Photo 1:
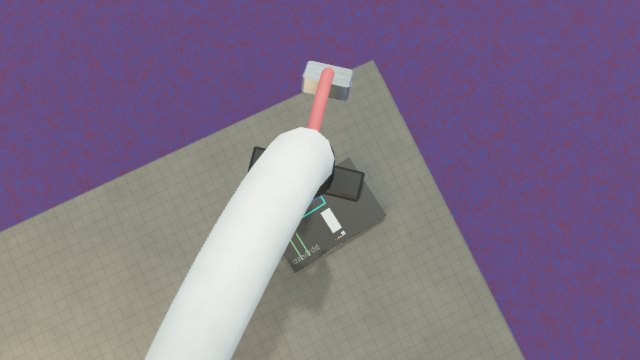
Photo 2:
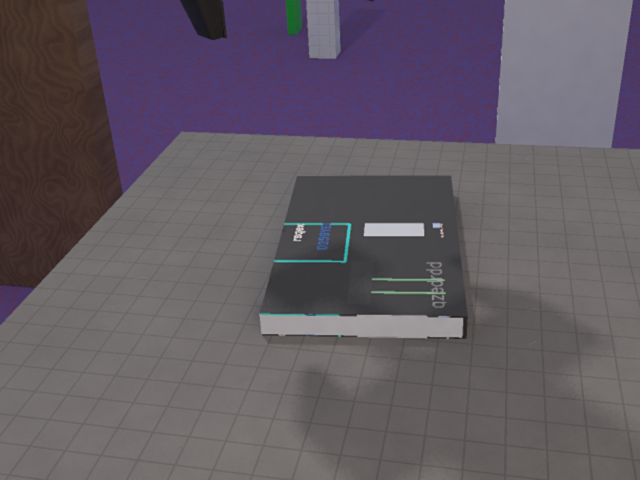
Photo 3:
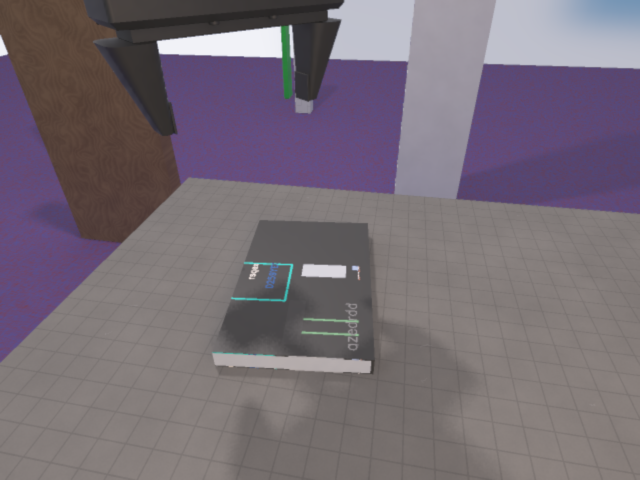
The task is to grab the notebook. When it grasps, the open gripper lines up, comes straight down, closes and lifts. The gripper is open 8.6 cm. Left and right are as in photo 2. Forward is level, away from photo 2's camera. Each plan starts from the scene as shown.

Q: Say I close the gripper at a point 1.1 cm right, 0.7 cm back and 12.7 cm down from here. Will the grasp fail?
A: Yes

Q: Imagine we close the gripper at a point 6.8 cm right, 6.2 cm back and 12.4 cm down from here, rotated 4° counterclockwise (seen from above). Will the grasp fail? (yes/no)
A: yes
